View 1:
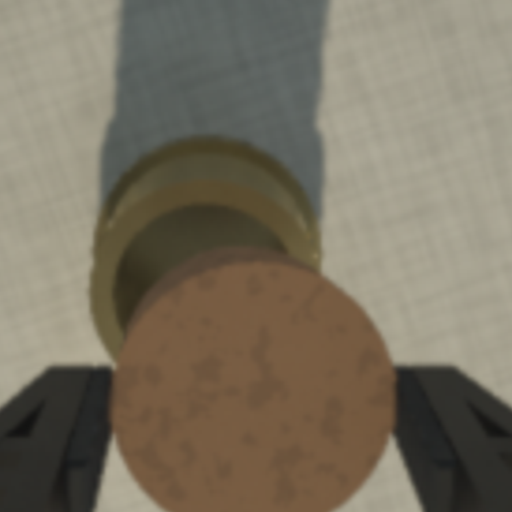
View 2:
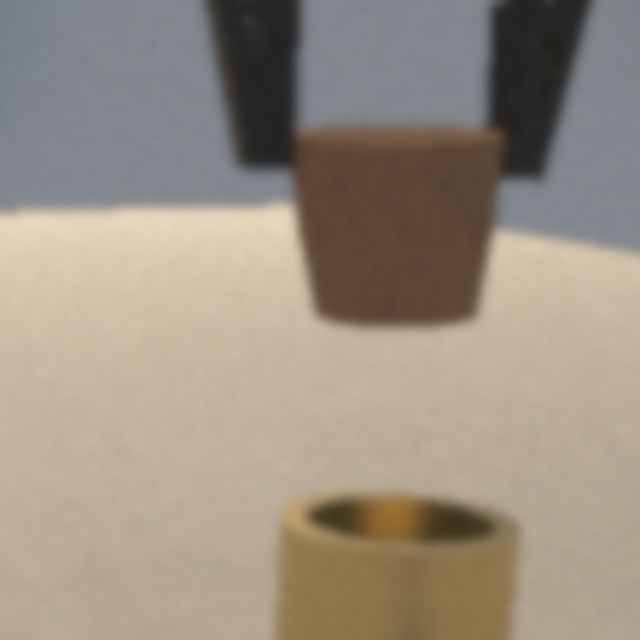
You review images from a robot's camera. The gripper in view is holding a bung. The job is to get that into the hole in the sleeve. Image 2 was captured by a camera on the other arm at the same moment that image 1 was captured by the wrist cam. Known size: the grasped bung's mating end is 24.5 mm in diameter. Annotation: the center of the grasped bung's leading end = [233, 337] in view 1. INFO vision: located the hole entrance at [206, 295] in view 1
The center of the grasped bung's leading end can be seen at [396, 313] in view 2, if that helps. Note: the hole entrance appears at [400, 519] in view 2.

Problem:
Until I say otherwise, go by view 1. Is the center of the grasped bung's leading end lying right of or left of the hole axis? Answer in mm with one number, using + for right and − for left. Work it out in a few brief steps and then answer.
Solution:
Leading end at [233, 337], hole at [206, 295]
Gap along the axis ≈ 27.1 mm
Pushed straight in, it lands at [230, 275]
Its miss has a component of 24.4 px right
Scale that way ≈ 7.53 px/mm
Offset = 24.4 / 7.53 = 3.2 mm
Answer: 3.2
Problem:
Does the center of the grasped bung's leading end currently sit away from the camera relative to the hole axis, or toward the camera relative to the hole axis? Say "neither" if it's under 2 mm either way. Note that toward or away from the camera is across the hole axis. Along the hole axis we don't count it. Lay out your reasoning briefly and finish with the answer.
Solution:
View 1: leading end at [233, 337], hole at [206, 295]
View 2: leading end at [396, 313], hole at [400, 519]
Let g be the gap along the axis, d the offset away from view 1's camera, and s the offset to the right in view 1
s ≈ 3.2 mm
In view 1 it looks 4.5 mm out along the axis: 0.27 g + 0.96 d - 0.04 s = 4.5
In view 2 it looks 25.4 mm out along the axis: 0.97 g + 0.23 d - 0.08 s = 25.4
Solving: g = 27.1 mm, d = -2.8 mm
Answer: Toward
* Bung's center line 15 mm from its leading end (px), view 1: [246, 379]
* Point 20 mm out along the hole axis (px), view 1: [204, 341]
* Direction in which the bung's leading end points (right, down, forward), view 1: [-0.07, -0.18, 0.98]
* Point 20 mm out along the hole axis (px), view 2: [410, 366]
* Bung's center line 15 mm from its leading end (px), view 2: [395, 192]
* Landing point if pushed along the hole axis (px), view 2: [383, 525]
